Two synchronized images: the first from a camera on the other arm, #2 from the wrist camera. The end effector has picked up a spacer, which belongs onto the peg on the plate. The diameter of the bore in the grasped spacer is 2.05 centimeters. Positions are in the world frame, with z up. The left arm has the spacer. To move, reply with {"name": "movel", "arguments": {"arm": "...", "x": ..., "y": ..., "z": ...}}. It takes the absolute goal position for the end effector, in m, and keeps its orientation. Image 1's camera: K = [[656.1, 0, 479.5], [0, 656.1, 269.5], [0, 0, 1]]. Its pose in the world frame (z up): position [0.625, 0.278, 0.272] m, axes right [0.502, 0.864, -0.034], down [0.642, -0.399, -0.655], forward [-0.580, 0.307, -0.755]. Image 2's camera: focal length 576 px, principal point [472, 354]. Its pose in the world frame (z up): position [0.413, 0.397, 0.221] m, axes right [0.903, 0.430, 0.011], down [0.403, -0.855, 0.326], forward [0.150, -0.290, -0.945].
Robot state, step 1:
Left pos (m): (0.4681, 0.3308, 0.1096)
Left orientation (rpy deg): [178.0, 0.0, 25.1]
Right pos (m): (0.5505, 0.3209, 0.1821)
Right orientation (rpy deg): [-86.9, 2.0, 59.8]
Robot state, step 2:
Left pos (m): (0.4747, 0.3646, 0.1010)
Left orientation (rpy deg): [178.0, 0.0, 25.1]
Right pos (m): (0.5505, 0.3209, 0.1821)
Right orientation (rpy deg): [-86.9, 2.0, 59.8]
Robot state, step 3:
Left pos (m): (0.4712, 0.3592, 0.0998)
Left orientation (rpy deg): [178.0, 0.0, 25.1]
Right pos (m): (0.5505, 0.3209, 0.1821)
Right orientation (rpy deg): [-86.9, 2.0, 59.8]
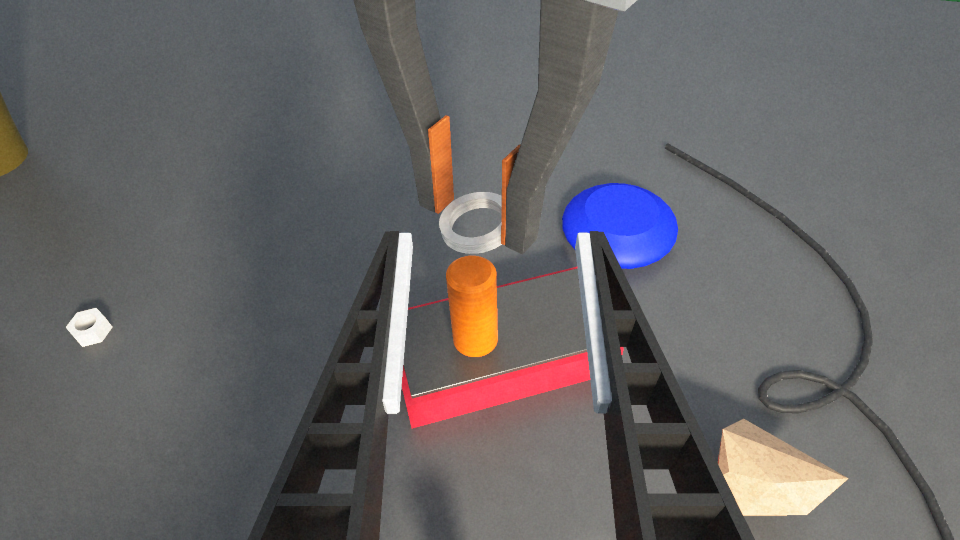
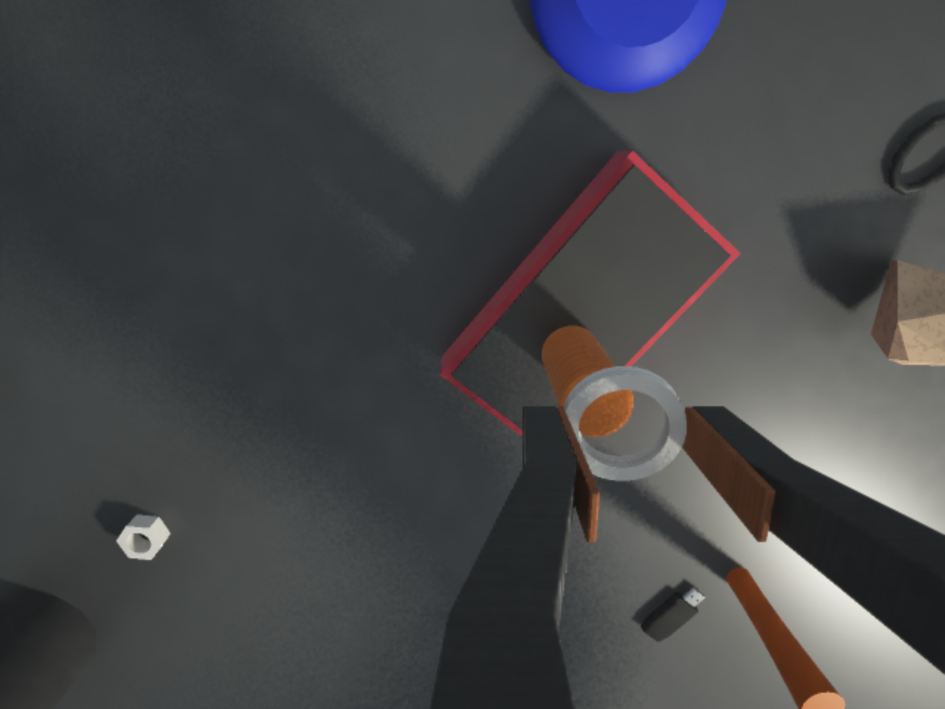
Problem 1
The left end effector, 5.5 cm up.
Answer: {"name": "movel", "arguments": {"arm": "left", "x": 0.4712, "y": 0.3592, "z": 0.1548}}
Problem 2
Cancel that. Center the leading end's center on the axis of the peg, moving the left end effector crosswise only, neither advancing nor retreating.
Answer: {"name": "movel", "arguments": {"arm": "left", "x": 0.4734, "y": 0.3537, "z": 0.0998}}
